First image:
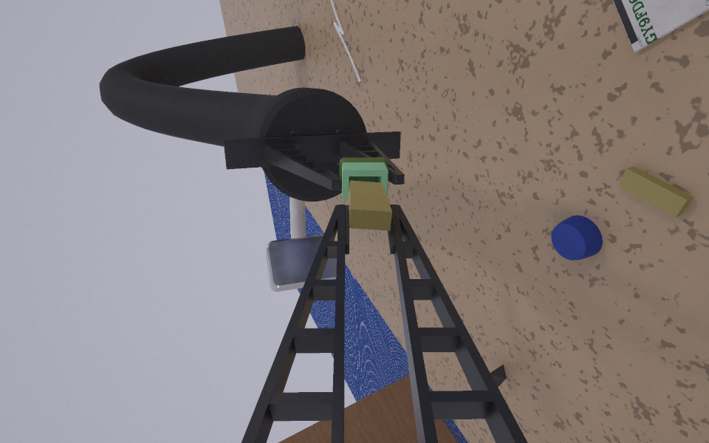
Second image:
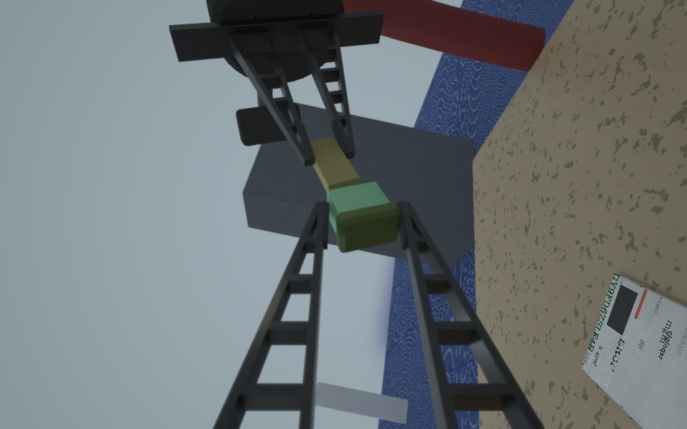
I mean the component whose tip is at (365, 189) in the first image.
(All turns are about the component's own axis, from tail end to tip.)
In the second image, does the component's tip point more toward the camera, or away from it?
toward
